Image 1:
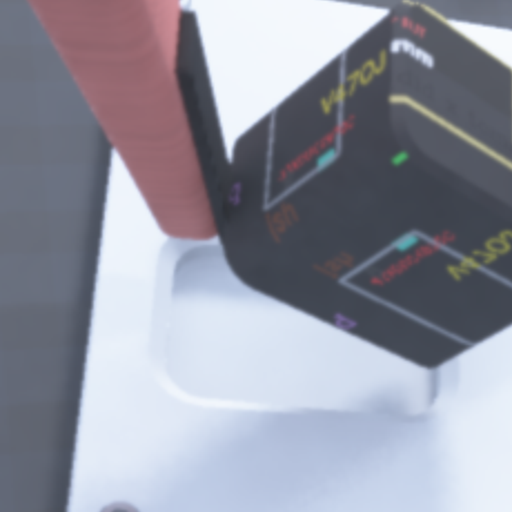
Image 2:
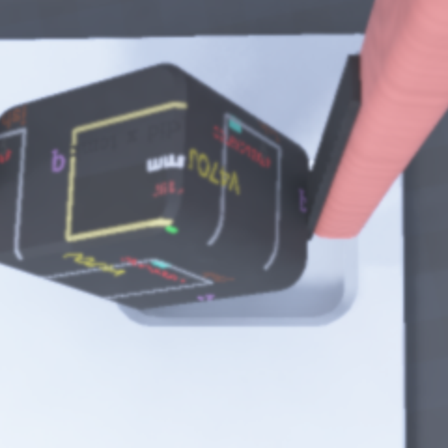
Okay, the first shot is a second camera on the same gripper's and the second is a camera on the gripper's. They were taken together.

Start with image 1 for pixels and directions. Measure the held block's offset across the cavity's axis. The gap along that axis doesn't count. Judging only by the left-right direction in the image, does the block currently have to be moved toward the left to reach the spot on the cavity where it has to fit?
Yes
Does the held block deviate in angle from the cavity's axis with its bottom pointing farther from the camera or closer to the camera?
closer
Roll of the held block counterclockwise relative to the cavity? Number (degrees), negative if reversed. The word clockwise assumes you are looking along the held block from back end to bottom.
-1
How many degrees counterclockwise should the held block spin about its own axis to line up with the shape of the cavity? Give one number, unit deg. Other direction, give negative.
1
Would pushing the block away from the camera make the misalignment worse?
Yes
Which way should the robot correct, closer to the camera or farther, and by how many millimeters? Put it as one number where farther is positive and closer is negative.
-2 mm
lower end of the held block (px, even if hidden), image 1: (339, 257)
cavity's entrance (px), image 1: (310, 320)
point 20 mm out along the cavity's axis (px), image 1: (332, 224)
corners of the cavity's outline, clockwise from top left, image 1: (176, 230), (441, 261), (444, 411), (162, 387)
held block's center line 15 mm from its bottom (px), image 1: (425, 199)
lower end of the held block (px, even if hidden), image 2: (215, 230)
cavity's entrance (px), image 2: (234, 242)
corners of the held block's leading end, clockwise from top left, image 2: (136, 184), (308, 147), (304, 283), (129, 307)
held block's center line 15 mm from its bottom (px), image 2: (147, 199)
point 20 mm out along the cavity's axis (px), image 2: (223, 198)
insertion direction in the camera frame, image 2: [0.06, 0.18, 0.98]
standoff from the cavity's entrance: 11 mm
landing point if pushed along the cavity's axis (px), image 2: (222, 254)
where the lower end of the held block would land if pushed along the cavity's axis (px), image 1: (326, 310)
